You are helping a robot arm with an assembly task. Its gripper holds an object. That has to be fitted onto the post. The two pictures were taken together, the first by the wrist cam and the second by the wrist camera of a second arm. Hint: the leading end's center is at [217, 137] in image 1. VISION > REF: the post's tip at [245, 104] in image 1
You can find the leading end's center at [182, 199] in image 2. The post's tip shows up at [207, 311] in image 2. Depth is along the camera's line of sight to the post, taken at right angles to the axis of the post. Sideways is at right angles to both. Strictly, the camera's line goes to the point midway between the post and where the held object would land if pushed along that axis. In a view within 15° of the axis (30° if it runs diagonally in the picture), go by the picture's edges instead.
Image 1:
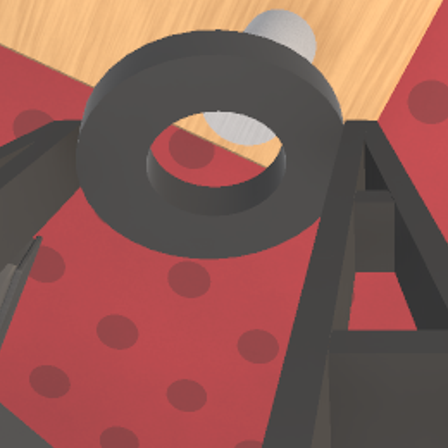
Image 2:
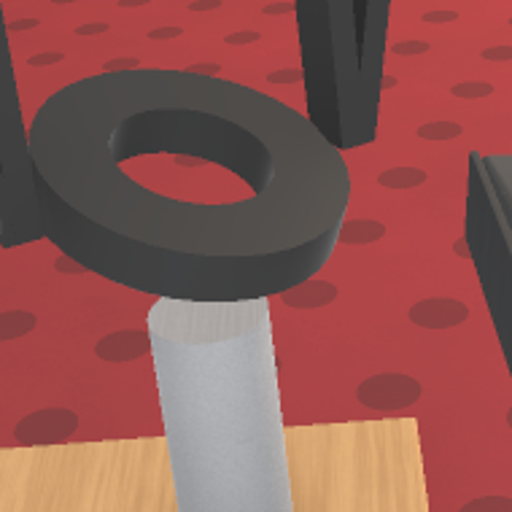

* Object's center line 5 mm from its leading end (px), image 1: [217, 157]
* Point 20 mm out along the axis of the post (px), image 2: [188, 175]
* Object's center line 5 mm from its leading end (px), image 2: [189, 167]
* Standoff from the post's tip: 16.6 mm
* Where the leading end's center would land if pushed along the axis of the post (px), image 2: [198, 311]
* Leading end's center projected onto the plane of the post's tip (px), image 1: [239, 101]
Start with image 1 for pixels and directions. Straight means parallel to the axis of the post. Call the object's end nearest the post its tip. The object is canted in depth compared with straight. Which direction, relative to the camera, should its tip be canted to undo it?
Away from the camera
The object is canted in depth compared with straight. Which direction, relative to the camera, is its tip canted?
Toward the camera
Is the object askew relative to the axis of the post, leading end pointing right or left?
Left
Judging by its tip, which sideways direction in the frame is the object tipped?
Left
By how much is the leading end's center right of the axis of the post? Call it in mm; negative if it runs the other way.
-1.2
